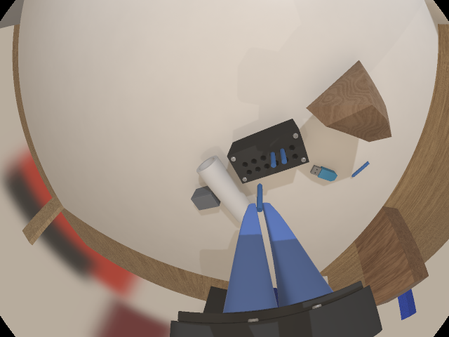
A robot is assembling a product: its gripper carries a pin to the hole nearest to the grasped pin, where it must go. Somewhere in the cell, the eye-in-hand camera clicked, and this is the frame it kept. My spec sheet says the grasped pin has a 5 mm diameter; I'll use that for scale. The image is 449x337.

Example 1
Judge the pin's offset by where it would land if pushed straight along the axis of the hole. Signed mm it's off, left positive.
-3.0 mm
